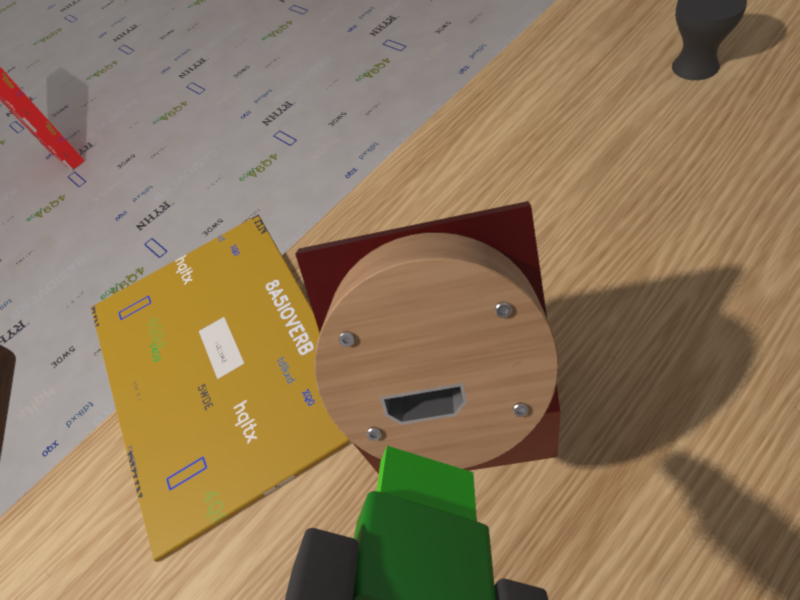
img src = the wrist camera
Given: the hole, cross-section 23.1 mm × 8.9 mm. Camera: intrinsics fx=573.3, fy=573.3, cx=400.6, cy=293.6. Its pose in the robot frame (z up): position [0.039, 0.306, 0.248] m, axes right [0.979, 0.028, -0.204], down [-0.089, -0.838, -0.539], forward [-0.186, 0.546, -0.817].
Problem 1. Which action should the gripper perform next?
Turn the held piece 31° anticlockwise, as seen from its tail end. Then slide it straight in.

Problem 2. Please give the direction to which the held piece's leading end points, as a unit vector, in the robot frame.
[-0.07, 0.83, -0.56]

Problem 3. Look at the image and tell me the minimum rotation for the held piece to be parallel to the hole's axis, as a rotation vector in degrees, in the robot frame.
[0, 1, 1]
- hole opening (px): (424, 405)
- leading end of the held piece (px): (424, 470)
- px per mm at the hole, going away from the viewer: 2.8
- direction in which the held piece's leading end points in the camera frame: [0.07, -0.39, 0.92]
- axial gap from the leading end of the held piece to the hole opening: 29.3 mm
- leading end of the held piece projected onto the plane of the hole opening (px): (425, 405)
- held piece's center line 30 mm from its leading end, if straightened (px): (424, 569)
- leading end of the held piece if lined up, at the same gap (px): (424, 470)
